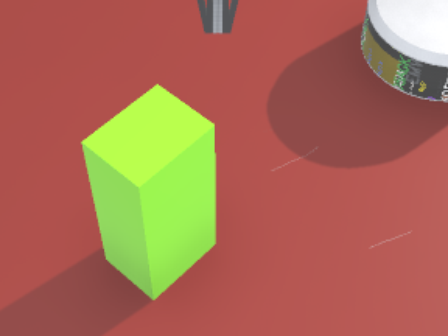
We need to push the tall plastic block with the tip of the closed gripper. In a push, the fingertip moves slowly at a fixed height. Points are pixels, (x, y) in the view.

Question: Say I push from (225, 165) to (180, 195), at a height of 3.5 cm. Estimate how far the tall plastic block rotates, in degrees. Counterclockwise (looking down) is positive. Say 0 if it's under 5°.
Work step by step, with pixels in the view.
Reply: In the view, it goes mostly left.
The center of mass is at (155, 198). Projected to the push's height, it's at (156, 211).
The push's line passes through the center of mass.
Pushing left, through the center of mass, slides it with almost no turn.
Answer: 0
